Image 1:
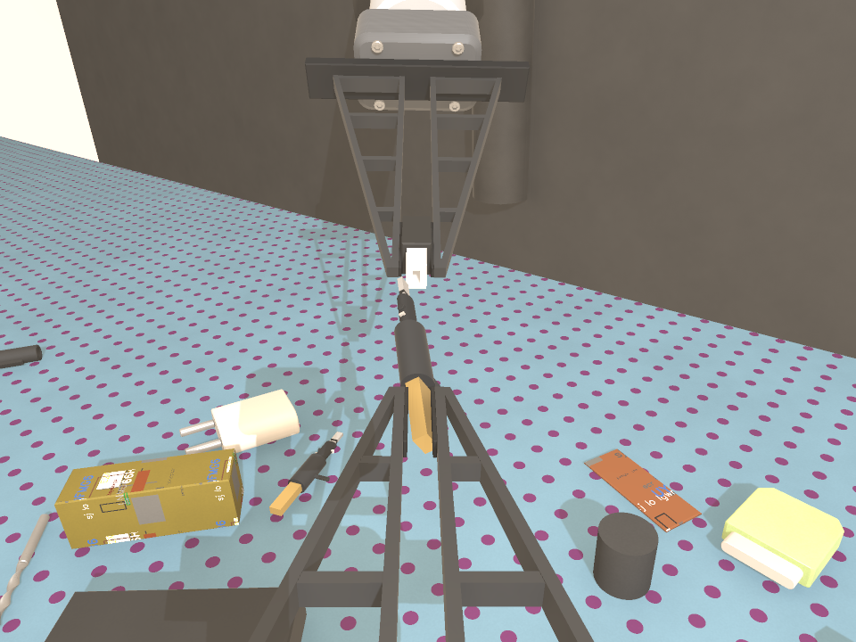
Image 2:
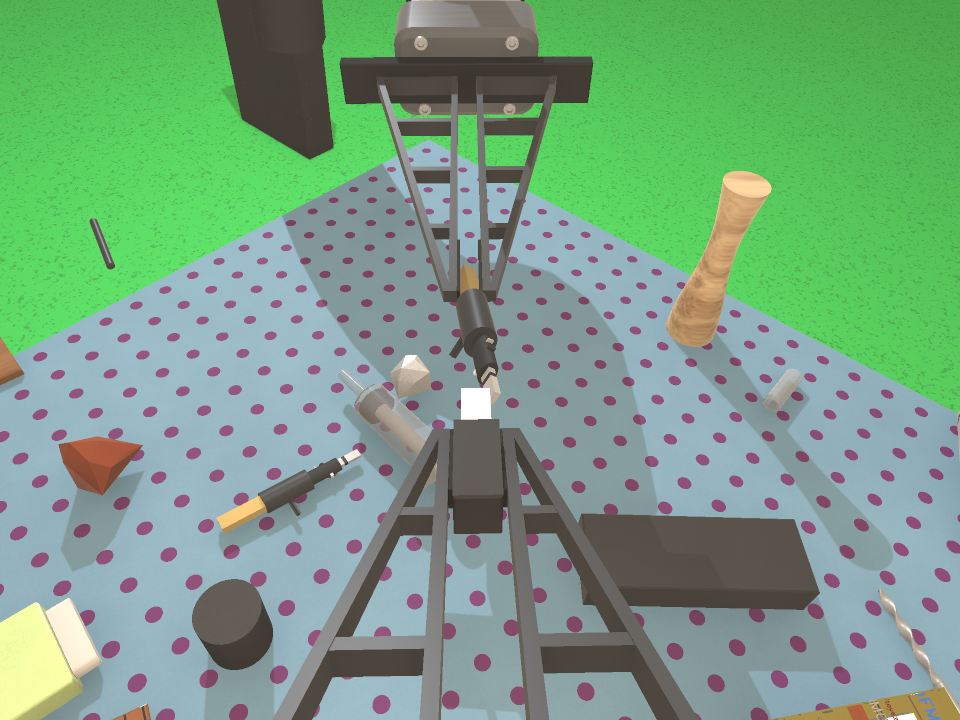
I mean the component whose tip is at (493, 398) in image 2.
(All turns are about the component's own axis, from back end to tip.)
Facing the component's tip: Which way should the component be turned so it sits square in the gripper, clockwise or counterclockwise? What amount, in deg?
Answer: counterclockwise, 30°
